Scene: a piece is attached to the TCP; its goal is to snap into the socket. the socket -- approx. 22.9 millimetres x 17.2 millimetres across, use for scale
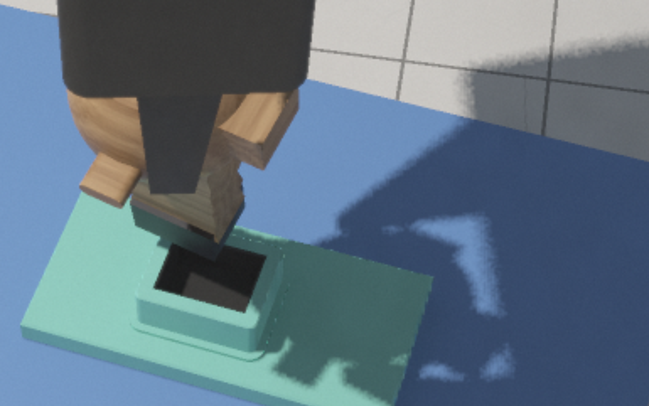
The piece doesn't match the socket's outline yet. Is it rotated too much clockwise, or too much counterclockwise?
It's rotated too much clockwise.

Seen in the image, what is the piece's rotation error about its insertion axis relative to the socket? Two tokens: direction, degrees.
clockwise 10

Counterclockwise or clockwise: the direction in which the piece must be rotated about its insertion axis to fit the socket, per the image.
counterclockwise

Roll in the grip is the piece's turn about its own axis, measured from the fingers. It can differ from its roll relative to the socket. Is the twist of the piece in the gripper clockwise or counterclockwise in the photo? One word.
clockwise

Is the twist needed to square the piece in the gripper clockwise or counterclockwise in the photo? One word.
counterclockwise

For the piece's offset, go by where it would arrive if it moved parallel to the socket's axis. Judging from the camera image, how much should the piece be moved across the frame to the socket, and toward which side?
4.6 mm toward the right

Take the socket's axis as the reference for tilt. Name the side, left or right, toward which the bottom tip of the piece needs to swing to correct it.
left

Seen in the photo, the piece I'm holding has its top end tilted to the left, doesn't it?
Yes

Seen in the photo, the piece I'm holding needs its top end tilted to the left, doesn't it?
No

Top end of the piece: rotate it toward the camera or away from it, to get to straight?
Away

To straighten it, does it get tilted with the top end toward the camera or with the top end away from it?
Top away

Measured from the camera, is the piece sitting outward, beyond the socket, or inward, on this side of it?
Outward

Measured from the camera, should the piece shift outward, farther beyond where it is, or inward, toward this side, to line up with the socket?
Inward
